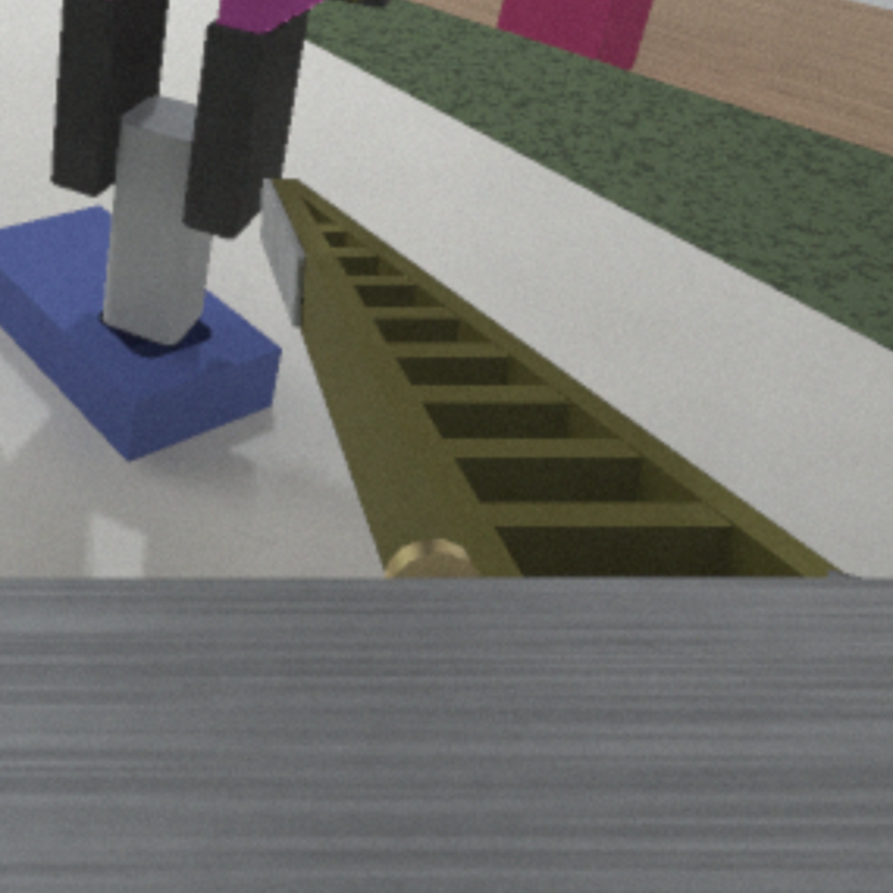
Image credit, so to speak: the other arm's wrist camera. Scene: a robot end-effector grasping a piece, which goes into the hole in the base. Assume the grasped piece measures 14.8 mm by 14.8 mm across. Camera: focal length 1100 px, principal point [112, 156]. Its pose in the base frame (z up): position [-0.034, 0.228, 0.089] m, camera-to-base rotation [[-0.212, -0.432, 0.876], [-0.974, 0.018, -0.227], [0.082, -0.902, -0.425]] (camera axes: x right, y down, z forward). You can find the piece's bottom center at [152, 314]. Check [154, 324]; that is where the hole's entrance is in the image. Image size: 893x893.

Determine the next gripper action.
Twist the piece 29 degrees clockwise, as seen from its rear end. Then slide it straight in.

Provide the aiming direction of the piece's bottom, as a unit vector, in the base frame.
[0.00, 0.00, -1.00]

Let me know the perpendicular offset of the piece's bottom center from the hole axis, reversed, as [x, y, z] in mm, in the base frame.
[0.0, -0.6, 0.0]

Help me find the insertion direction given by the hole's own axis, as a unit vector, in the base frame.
[0.00, 0.00, -1.00]
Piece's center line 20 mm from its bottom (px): [164, 216]
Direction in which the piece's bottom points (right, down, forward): [-0.08, 0.90, 0.42]
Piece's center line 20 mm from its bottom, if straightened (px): [164, 216]
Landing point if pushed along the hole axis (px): [151, 324]
